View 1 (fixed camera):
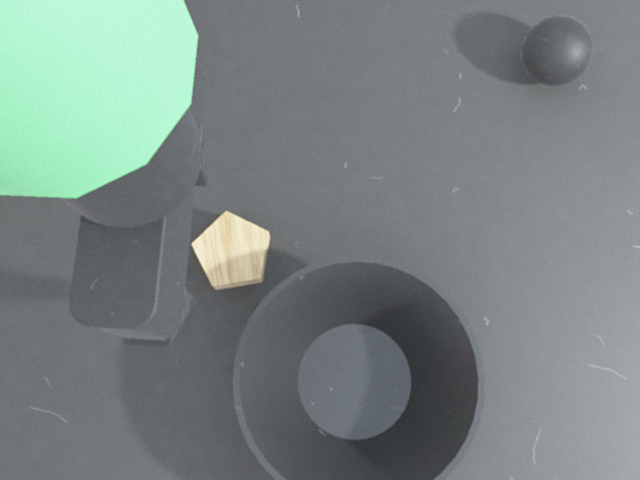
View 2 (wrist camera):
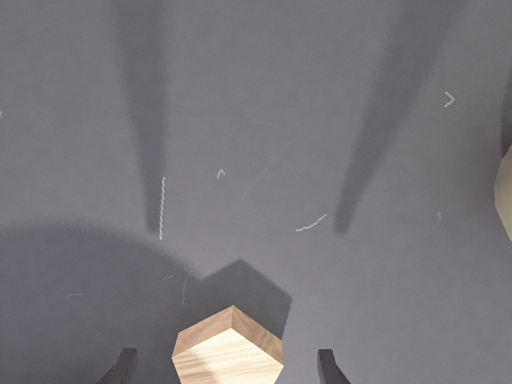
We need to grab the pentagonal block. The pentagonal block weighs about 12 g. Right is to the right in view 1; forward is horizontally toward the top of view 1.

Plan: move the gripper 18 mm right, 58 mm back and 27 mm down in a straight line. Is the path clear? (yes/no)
no
